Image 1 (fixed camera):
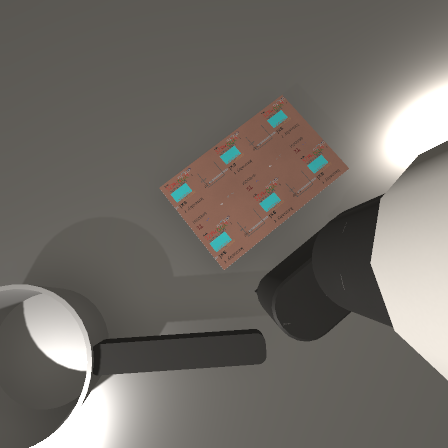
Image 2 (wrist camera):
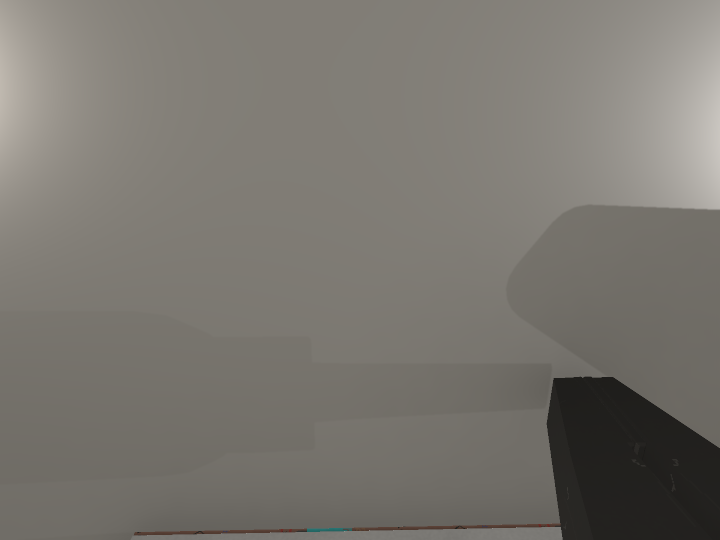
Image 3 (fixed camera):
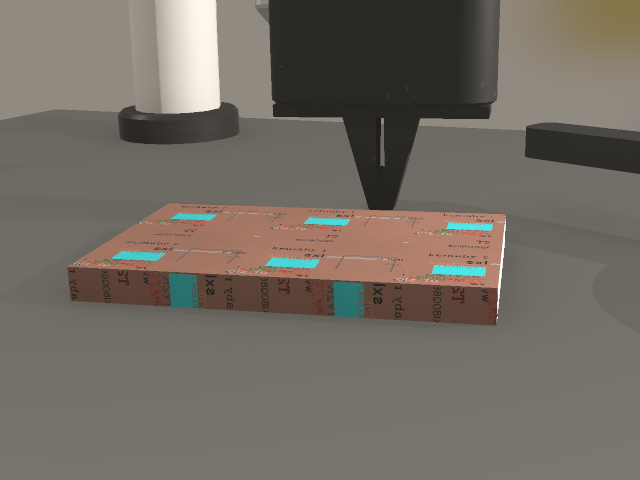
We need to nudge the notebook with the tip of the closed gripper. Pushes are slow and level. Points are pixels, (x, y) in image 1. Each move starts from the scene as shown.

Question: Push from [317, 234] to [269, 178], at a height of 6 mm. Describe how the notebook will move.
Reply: It slides, and turns counterclockwise by about 5° (seen from above).

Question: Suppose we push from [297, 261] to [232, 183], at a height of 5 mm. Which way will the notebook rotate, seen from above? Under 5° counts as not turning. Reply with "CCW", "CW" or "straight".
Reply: CW
